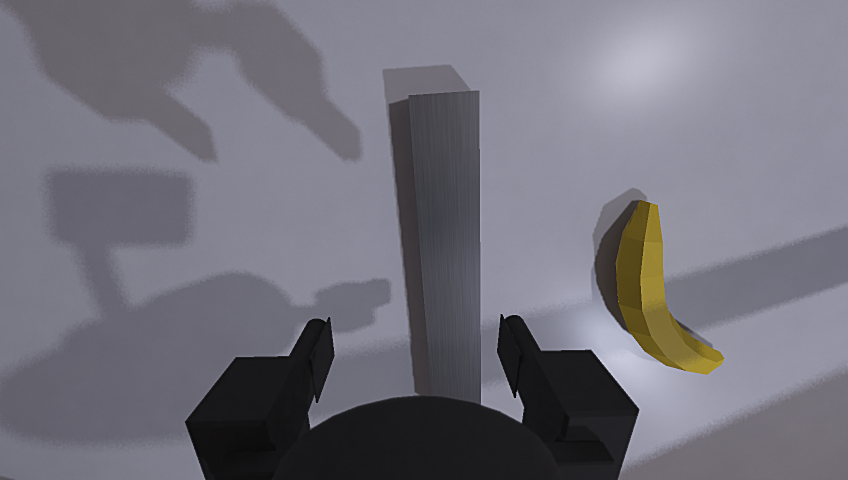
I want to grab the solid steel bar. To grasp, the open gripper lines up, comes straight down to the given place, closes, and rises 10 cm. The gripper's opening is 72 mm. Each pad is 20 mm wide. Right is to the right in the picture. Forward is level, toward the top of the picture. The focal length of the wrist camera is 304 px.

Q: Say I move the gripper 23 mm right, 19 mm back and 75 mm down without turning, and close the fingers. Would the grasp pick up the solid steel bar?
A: Yes.
